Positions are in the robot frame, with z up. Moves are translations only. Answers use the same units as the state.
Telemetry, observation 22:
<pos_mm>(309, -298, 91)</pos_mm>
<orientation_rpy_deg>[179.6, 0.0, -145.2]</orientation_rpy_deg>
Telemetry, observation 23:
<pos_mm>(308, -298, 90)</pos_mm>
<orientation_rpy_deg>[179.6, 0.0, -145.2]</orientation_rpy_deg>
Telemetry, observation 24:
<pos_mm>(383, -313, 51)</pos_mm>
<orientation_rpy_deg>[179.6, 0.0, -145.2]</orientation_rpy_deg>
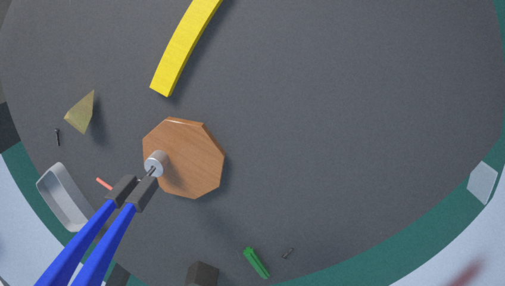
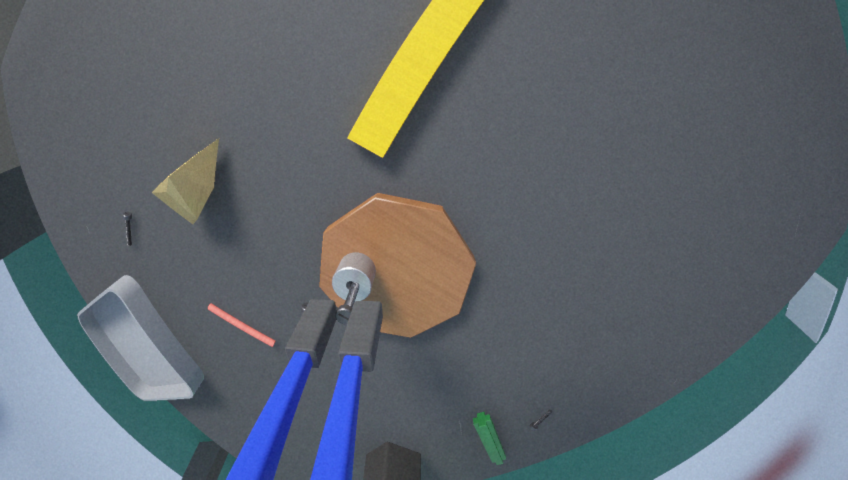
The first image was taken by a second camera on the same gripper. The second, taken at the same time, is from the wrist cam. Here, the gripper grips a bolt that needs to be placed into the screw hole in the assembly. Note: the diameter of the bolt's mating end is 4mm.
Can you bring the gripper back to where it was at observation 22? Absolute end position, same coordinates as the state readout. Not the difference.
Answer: (309, -298, 91)

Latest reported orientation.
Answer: [179.6, 0.0, -145.2]

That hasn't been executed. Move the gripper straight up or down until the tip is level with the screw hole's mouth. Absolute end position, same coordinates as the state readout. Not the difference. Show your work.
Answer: Now at (383, -313, 51)
Move by (0, 0, -3)
x: 383 + 0 = 383
y: -313 + 0 = -313
z: 51 - 3 = 48
Answer: (383, -313, 48)
